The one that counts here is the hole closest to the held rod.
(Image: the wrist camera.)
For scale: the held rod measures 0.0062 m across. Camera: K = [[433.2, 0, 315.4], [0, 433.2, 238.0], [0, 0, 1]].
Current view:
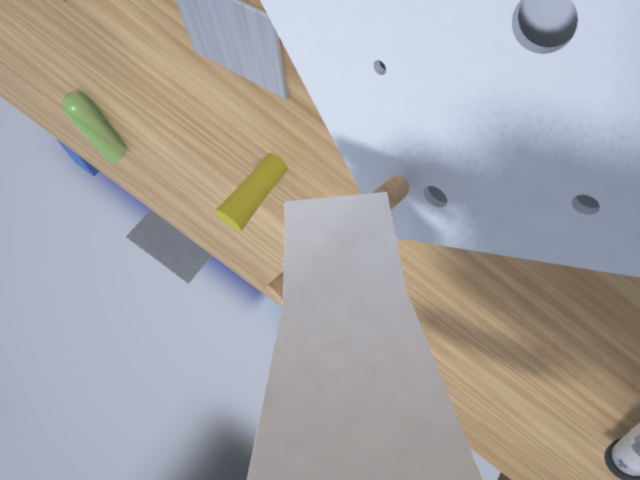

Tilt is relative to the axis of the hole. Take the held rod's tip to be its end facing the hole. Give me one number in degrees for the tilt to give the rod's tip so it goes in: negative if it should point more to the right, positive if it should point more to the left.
+4°
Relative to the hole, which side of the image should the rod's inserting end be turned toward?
Left
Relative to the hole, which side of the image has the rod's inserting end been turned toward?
Right
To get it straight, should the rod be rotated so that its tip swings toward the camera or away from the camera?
Away from the camera
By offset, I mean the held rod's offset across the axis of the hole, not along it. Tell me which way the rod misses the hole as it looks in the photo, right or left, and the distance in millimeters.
Left, 8 millimeters
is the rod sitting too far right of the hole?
no
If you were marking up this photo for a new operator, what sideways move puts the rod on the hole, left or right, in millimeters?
Right, 8 mm
